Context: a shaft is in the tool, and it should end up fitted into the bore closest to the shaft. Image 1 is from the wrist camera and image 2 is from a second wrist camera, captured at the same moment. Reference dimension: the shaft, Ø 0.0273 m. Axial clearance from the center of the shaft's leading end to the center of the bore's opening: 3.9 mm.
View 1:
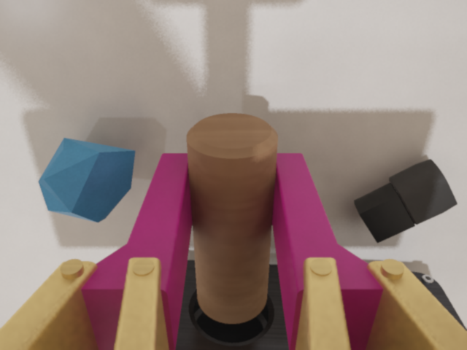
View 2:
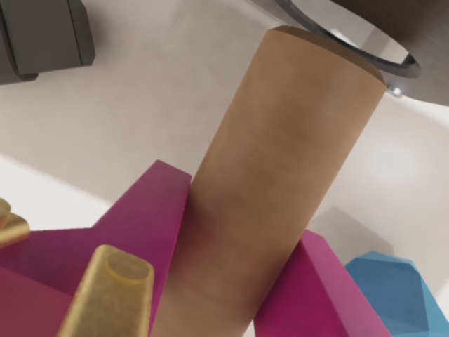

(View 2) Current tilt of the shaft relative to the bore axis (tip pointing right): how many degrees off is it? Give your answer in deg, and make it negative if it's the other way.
-4

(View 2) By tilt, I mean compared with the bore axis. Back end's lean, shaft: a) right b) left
a

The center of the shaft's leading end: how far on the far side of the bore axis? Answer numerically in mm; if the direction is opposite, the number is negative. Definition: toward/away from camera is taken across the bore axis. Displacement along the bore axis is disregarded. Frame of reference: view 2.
1.8
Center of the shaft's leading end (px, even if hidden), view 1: [232, 297]
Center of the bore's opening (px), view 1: [231, 307]
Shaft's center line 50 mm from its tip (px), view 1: [232, 194]
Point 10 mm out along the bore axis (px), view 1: [233, 290]
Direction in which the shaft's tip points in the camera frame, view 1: [0.00, 0.85, 0.53]
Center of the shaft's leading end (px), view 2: [329, 52]
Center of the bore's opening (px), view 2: [342, 34]
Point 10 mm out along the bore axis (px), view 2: [314, 78]
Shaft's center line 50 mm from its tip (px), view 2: [222, 251]
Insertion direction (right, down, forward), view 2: [0.51, -0.83, -0.22]
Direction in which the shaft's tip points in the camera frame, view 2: [0.44, -0.87, -0.21]
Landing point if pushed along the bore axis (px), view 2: [340, 35]
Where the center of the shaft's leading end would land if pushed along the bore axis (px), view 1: [231, 304]
